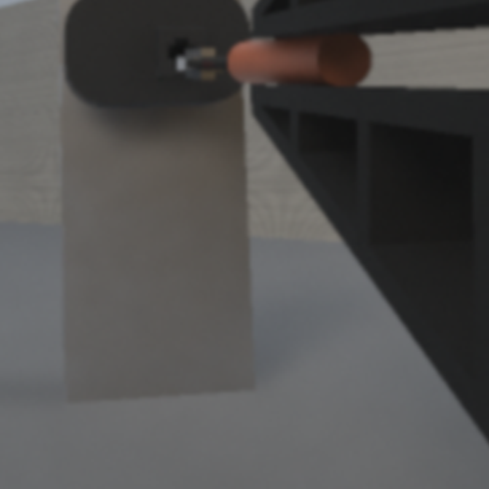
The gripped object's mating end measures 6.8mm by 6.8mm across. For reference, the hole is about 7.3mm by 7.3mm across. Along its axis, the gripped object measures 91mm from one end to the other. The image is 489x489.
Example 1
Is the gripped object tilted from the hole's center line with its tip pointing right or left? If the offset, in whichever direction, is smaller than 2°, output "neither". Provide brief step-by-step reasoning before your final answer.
Tip at [190, 64]
50 mm back along its center line: [257, 62]
If it were straight, that would be at [231, 38]
The difference has a component of 26.3 px right
At about 5.17 px/mm, that's 26.3 / 5.17 = 5.1 mm
Its tail end leans asin(5.1 / 50) = 6° that way, so its tip points left
Answer: Left
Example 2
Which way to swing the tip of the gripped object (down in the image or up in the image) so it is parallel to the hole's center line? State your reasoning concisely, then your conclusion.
Tip at [190, 64]
50 mm back along its center line: [257, 62]
If it were straight, that would be at [231, 38]
The difference has a component of 22.8 px down in the image
At about 5.24 px/mm, that's 22.8 / 5.24 = 4.4 mm
Its tail end leans asin(4.4 / 50) = 5° that way, so its tip points up in the image
Answer: Down
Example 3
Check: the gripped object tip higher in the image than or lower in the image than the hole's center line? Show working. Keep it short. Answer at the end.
Tip at [190, 64], hole at [182, 52]
Gap along the axis ≈ 11.0 mm
Pushed straight in, it lands at [184, 68]
Its miss has a component of 16.0 px down in the image
Scale that way ≈ 3.96 px/mm
Offset = 16.0 / 3.96 = 4.0 mm
Answer: Lower
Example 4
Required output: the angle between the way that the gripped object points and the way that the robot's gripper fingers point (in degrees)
0°
